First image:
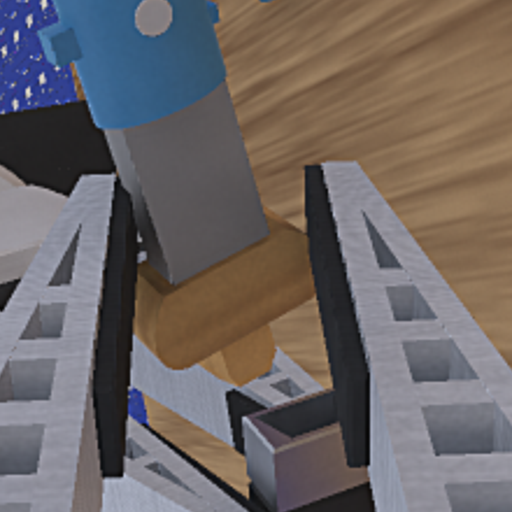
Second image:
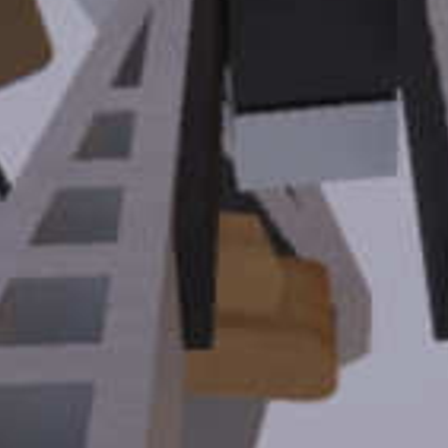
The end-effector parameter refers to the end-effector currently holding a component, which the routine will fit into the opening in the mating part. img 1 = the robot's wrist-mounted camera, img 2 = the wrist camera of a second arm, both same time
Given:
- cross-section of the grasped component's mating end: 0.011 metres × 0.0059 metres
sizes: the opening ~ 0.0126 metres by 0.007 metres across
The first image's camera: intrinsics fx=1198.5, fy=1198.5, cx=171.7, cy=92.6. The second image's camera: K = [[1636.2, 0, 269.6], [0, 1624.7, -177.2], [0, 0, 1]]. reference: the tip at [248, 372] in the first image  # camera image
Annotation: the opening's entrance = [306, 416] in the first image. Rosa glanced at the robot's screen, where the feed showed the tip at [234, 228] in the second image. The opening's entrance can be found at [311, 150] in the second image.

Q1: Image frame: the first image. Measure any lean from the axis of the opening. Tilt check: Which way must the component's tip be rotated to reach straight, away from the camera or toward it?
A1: The tip must be rotated 6° toward the camera.
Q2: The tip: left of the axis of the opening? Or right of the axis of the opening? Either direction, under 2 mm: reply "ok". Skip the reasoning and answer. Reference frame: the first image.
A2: Left
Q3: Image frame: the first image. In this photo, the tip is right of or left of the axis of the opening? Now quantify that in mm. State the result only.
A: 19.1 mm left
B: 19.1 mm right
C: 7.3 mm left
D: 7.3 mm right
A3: C
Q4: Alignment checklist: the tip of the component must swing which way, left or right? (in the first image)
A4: left
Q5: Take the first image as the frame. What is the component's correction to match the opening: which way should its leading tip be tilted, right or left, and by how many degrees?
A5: Left, 10 degrees
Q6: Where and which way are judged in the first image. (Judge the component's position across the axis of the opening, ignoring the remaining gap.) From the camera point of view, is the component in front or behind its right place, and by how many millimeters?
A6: In front, 2.9 mm
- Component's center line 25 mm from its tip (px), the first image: [198, 215]
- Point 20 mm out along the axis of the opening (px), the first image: [296, 286]
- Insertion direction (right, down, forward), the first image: [0.10, 0.94, 0.32]
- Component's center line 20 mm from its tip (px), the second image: [204, 356]
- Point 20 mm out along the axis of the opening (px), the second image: [314, 288]
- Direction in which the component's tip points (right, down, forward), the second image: [0.17, -0.82, -0.54]
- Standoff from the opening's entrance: 9.3 mm
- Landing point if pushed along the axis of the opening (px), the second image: [231, 161]
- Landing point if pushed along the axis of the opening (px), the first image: [253, 432]
